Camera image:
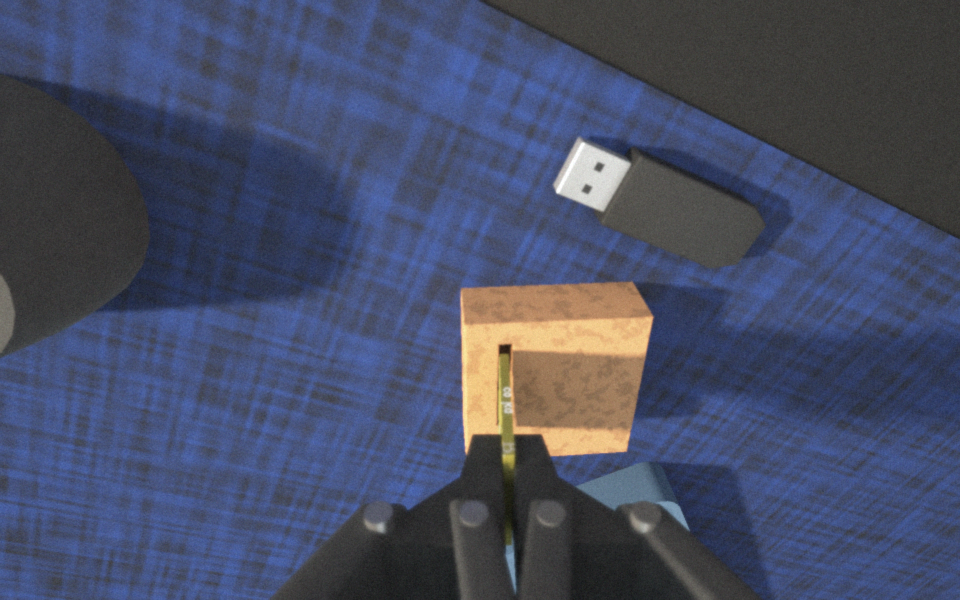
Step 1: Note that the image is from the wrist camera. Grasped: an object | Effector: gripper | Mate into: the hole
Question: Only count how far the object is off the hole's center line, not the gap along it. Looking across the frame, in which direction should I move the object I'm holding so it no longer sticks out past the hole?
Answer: To the right.

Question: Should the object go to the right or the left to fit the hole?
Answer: It should go to the right.

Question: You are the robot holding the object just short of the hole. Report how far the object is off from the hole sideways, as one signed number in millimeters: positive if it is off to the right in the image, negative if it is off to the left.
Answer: -1 mm

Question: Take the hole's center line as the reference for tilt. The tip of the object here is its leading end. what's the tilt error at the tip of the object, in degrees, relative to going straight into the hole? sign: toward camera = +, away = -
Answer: -4°

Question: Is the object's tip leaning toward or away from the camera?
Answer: It's leaning away from the camera.

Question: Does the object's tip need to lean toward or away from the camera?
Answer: It needs to lean toward the camera.

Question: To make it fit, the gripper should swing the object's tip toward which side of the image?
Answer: Left
